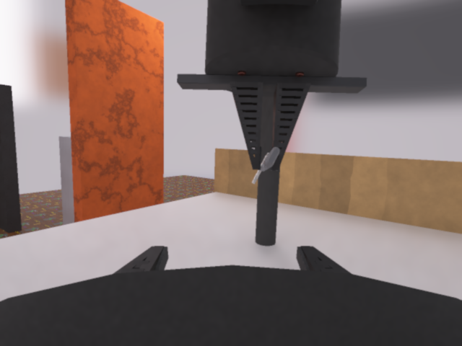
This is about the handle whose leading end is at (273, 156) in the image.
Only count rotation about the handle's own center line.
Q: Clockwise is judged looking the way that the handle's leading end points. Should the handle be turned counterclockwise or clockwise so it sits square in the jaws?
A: clockwise

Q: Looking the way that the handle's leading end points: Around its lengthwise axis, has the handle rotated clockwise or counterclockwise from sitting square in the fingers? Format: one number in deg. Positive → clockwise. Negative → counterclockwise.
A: -25

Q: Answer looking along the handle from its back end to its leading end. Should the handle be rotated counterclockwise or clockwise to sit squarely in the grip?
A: clockwise

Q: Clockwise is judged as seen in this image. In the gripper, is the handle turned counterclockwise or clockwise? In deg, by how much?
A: clockwise, 25 degrees
